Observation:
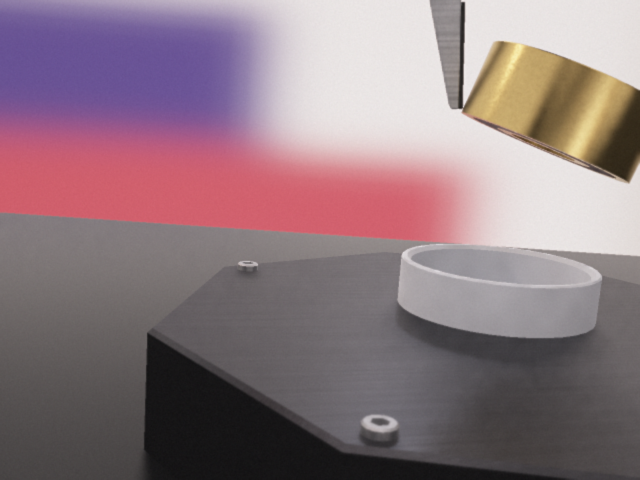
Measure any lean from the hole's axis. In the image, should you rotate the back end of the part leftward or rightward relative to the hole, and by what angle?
Leftward, 19°
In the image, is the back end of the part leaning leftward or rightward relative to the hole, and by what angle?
Rightward, 19°
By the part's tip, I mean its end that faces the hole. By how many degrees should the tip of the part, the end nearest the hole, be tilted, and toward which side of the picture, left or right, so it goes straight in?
19° to the right
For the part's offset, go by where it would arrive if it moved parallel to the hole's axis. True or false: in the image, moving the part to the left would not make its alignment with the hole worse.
True
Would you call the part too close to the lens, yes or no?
No
